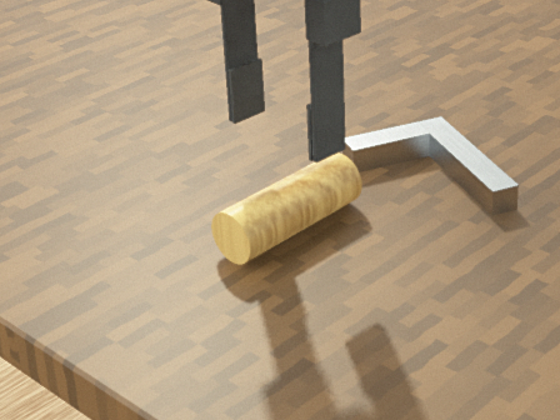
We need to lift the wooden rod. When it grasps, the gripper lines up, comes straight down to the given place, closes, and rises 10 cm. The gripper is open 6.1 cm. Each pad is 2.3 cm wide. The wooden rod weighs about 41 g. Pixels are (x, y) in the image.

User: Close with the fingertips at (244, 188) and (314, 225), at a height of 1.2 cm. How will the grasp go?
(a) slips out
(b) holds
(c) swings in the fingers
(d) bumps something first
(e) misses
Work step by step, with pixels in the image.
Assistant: Way in: clear.
The fingers overlap it by 1.9 cm from their tips.
Width at the pads: 3.0 cm
Once gripped, the pads press on it head-on.
Weight: about 41 g
Center of mass: (288, 206), 0.1 cm horizontally from the middle of where it's gripped
The pads can hold that.
Answer: b
